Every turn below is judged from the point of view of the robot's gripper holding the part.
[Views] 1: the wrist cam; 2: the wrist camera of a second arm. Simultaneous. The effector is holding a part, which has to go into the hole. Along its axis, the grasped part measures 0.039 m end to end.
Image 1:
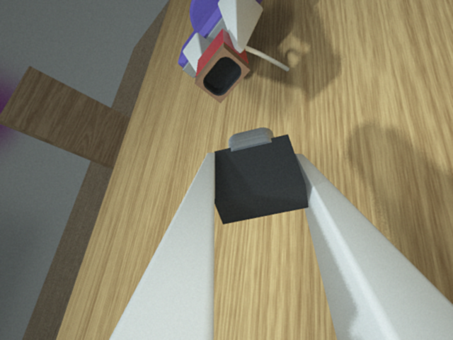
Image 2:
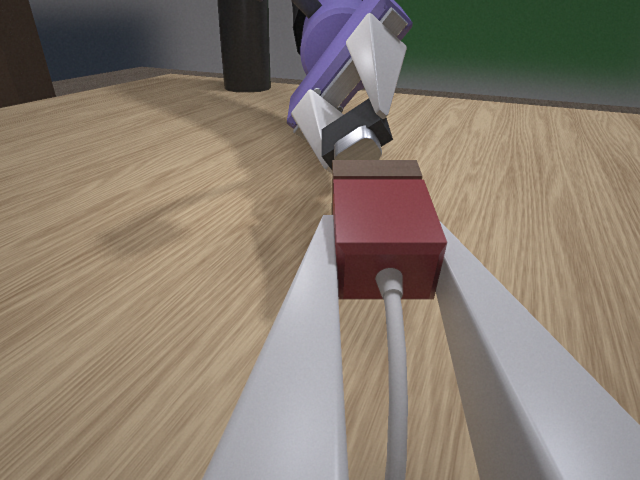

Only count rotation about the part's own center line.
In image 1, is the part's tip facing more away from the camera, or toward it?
Away
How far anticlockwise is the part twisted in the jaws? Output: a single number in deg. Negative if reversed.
17
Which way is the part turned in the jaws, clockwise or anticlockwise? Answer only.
Anticlockwise
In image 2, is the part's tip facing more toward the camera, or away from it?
Toward
